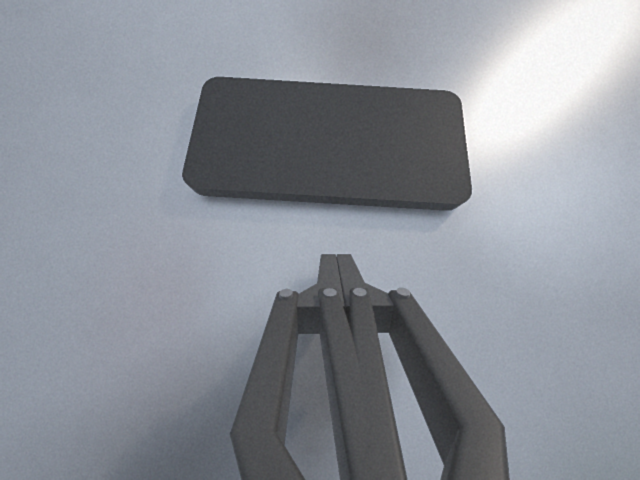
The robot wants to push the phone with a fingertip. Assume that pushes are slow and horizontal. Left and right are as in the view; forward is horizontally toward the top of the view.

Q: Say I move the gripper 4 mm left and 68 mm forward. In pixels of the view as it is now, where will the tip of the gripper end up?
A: (326, 147)

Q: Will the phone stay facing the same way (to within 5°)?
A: Yes.
